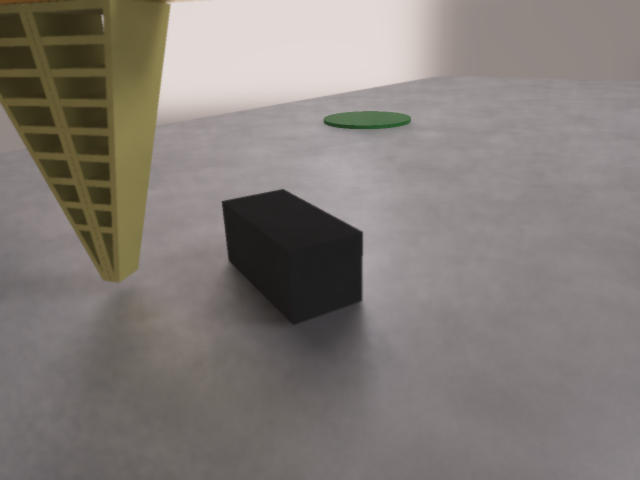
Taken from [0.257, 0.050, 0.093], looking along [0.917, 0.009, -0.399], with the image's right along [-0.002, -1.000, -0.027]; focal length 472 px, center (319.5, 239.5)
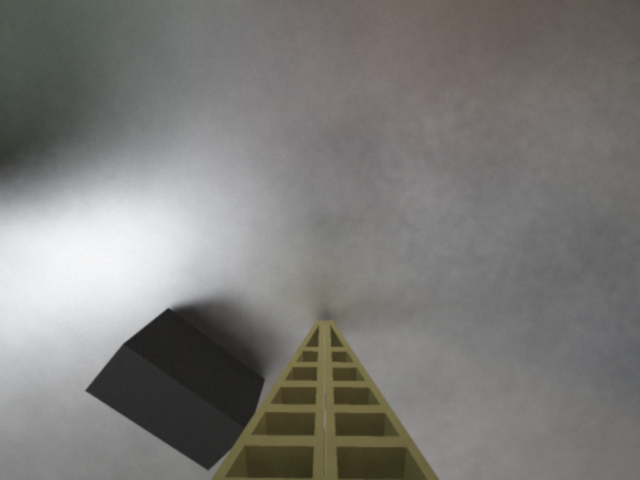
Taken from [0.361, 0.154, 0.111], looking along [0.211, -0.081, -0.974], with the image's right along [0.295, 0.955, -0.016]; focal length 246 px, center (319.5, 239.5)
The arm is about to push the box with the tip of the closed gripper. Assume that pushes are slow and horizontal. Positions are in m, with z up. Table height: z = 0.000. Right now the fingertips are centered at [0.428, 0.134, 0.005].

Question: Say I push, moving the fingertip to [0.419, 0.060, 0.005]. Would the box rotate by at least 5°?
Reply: Yes
